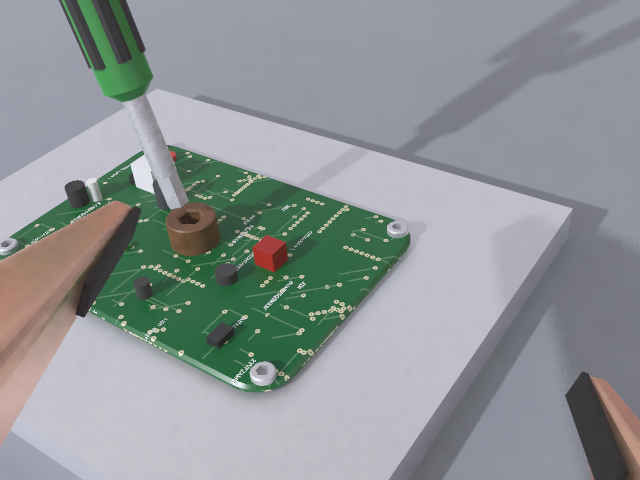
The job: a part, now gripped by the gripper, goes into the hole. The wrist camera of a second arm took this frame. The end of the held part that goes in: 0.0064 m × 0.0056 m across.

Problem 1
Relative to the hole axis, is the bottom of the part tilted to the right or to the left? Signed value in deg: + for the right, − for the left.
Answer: 9
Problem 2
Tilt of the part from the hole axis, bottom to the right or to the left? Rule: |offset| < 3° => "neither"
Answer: right
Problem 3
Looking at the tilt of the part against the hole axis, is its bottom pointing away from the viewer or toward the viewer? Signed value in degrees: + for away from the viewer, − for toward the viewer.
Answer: -11
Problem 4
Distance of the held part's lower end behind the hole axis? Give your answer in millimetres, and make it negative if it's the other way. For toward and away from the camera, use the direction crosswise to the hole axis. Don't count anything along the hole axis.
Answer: -2.0
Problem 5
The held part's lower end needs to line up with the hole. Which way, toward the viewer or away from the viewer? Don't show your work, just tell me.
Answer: away
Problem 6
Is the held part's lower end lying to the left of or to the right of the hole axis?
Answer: left
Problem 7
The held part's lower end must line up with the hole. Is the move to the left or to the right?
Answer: right
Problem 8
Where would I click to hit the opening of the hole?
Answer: (190, 216)
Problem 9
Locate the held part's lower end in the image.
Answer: (179, 204)
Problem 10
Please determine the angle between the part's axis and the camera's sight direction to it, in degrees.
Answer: 68°
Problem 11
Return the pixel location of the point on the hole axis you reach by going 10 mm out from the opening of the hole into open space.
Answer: (184, 187)
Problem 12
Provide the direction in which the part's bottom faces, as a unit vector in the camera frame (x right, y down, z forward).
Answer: [0.27, 0.84, 0.47]
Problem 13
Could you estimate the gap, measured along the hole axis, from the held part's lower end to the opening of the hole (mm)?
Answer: 6.1 mm
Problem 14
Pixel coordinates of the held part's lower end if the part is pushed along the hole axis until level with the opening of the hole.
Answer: (182, 222)
